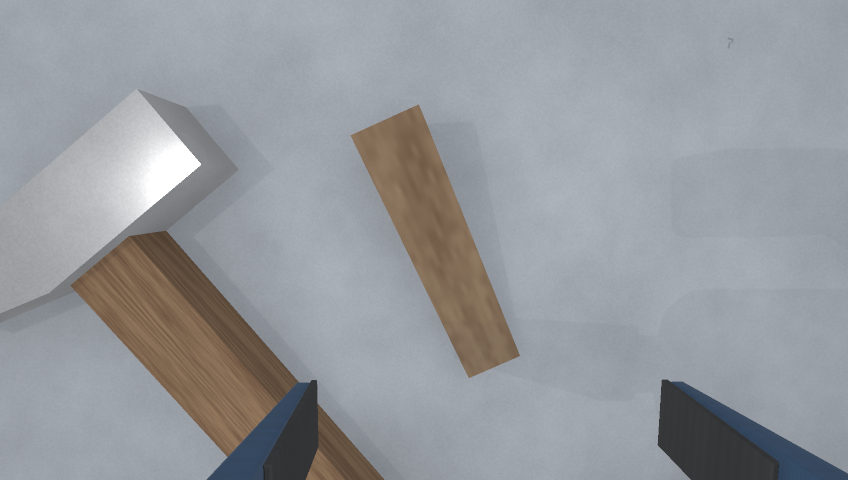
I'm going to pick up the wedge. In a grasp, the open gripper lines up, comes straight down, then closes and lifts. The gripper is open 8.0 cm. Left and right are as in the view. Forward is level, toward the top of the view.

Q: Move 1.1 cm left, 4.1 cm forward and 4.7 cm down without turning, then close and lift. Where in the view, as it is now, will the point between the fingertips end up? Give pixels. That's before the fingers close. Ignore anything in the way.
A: [433, 222]

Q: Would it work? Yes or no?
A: No

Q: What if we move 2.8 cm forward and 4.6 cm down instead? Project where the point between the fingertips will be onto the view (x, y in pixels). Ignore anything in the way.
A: [469, 262]
